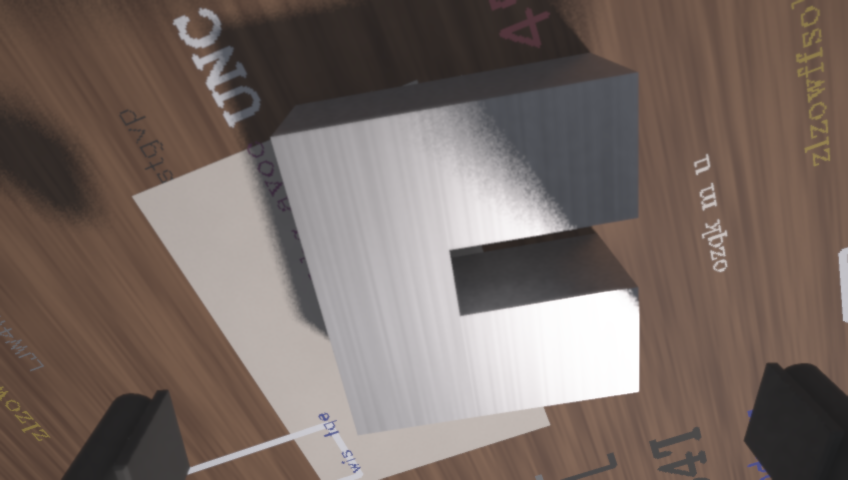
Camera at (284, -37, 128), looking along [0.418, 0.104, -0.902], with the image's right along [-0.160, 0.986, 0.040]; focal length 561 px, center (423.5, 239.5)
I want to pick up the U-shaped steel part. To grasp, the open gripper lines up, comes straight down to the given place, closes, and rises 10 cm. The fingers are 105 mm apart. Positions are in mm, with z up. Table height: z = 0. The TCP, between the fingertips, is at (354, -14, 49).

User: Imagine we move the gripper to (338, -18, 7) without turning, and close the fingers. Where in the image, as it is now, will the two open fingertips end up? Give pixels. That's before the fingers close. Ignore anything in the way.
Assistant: (222, 246) and (662, 229)

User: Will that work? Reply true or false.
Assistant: true
